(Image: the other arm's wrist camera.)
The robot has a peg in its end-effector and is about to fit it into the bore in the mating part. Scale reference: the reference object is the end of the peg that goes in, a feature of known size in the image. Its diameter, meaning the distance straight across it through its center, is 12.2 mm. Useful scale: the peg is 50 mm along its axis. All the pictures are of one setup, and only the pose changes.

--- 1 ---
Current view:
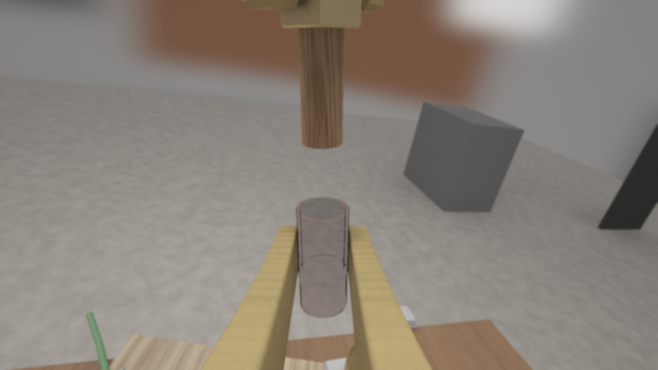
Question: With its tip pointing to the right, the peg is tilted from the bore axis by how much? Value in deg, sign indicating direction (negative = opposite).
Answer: 0
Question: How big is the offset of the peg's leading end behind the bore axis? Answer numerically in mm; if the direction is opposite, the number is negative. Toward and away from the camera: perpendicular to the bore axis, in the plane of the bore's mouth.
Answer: 0.0
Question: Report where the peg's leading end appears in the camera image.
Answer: [322, 142]
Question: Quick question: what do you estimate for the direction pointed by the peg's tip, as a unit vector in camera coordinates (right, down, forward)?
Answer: [0.00, 0.92, 0.40]
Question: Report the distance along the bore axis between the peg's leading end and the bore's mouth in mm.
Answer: 22.2 mm

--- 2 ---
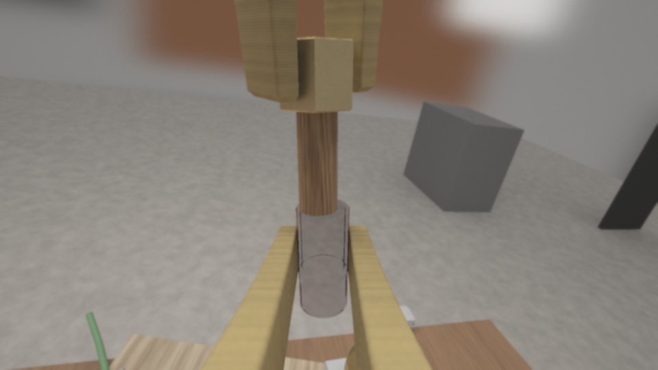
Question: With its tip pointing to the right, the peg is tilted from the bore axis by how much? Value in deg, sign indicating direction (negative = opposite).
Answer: 0
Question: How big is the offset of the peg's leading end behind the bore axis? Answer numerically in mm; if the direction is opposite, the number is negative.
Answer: -2.0
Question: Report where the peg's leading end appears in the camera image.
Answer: [318, 208]
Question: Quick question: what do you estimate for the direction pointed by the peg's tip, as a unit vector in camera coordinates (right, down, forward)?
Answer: [0.00, 0.95, 0.31]
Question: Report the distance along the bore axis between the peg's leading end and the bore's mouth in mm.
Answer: 1.0 mm

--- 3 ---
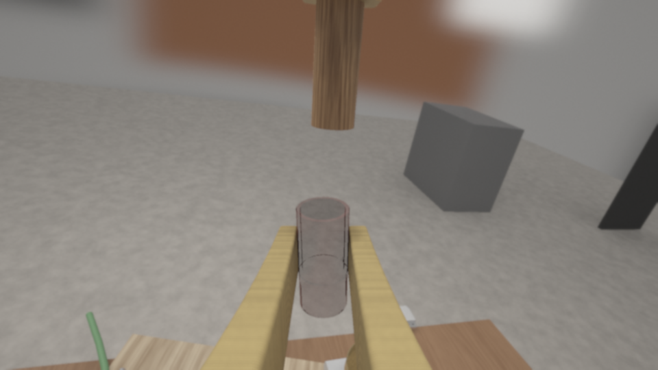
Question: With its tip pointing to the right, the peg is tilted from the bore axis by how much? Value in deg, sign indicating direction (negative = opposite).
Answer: -3
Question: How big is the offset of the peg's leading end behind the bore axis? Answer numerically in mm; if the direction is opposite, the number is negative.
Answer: -3.6
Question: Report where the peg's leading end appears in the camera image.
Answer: [332, 126]
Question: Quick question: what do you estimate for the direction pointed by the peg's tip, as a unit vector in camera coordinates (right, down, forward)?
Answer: [-0.06, 0.93, 0.35]
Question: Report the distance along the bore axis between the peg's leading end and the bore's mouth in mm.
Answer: 28.3 mm

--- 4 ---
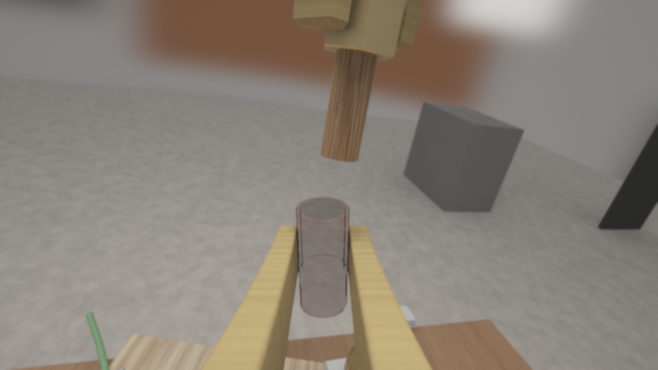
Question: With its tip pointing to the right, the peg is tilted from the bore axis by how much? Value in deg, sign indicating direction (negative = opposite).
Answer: -9
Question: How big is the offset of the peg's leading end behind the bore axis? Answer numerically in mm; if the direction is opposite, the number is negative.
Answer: 4.4
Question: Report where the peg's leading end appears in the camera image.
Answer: [339, 157]
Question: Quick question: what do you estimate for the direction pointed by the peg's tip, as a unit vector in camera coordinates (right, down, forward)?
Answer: [-0.16, 0.95, 0.27]
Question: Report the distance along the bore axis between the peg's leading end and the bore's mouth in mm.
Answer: 16.2 mm

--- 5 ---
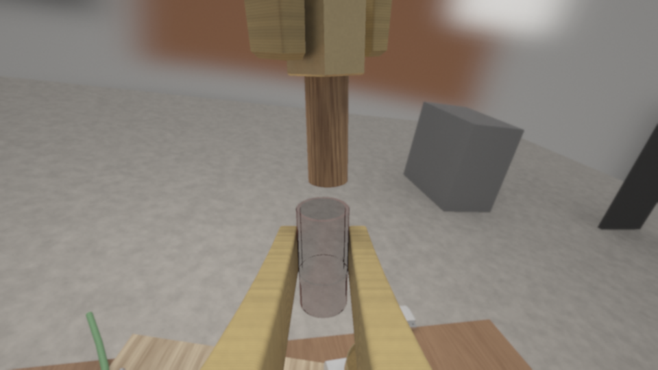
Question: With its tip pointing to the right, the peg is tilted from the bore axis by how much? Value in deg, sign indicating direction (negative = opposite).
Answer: 1
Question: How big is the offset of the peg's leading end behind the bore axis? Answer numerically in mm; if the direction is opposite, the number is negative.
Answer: -2.1
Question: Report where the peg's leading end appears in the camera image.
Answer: [328, 180]
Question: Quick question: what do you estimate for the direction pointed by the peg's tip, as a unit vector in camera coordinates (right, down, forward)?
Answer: [0.01, 0.93, 0.38]
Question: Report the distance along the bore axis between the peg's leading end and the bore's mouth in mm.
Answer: 10.9 mm

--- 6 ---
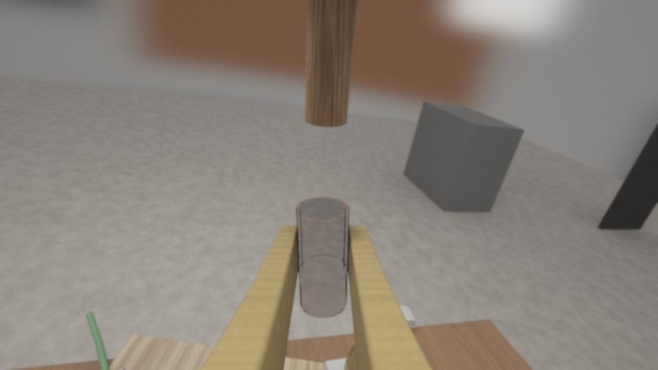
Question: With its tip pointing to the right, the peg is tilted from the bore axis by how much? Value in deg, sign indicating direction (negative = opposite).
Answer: -4
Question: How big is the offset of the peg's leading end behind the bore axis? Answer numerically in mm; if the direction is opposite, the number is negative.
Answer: -1.3
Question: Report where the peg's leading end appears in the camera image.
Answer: [325, 120]
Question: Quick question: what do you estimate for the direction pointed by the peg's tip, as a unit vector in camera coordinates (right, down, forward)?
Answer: [-0.06, 0.89, 0.46]
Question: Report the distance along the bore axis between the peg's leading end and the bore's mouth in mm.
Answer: 29.3 mm

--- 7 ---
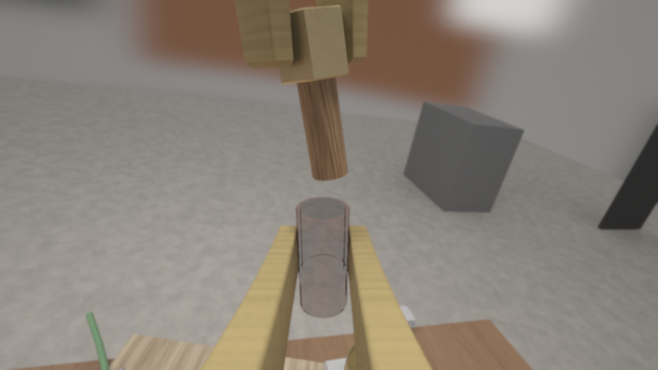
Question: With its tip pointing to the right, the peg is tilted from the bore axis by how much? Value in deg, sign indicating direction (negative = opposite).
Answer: 8
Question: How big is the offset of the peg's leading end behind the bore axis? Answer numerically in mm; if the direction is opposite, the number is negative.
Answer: 8.3
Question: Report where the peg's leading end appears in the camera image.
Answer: [330, 174]
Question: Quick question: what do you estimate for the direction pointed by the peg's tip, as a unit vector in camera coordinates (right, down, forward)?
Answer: [0.14, 0.93, 0.35]
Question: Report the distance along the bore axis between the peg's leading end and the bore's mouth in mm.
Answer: 8.7 mm

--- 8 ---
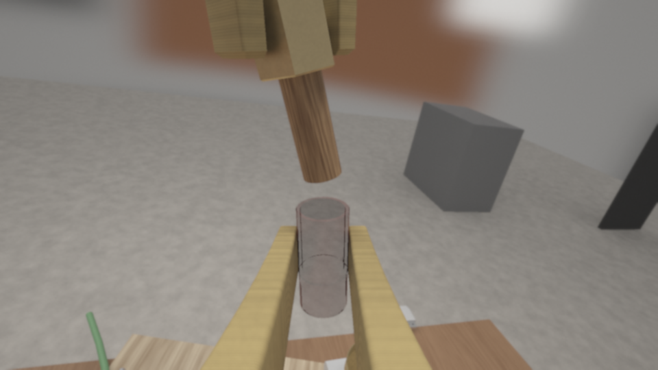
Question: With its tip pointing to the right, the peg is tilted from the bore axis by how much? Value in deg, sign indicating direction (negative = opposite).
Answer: 11
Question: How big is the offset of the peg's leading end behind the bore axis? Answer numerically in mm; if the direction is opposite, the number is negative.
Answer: 0.0
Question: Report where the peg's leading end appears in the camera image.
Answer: [322, 174]
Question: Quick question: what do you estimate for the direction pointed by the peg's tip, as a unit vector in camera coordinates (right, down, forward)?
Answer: [0.20, 0.89, 0.41]
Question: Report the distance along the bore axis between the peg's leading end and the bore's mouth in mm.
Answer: 11.9 mm
